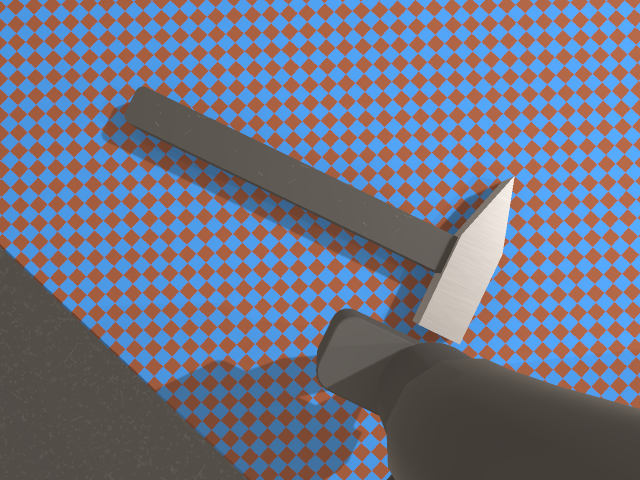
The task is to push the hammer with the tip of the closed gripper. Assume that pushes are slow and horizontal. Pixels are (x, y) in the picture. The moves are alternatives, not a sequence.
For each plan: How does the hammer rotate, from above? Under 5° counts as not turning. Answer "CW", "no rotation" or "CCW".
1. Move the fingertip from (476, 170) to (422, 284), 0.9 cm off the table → CCW
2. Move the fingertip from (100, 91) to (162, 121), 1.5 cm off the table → no rotation
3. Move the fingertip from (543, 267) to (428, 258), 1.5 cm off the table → no rotation
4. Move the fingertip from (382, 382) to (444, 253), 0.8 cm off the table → no rotation
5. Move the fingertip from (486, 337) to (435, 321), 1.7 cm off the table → CW
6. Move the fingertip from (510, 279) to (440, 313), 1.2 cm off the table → CW
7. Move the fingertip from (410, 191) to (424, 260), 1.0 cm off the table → CCW
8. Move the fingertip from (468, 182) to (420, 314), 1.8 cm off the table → CCW
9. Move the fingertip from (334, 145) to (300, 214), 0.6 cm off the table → CCW
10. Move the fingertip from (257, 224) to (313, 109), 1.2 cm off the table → CW
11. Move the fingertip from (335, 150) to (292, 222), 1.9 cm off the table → CCW
